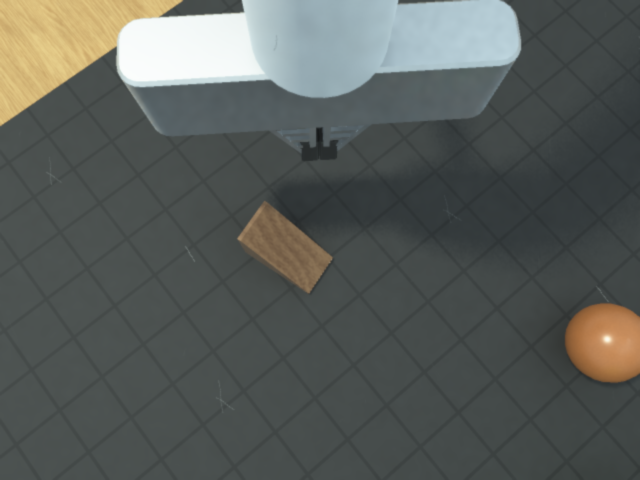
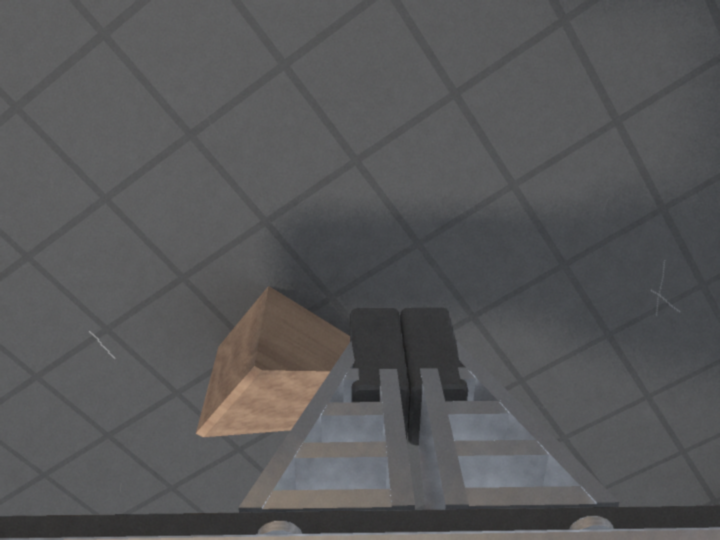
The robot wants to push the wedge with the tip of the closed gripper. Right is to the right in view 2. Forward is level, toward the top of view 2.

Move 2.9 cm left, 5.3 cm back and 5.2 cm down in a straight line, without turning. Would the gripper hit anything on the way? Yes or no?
Yes
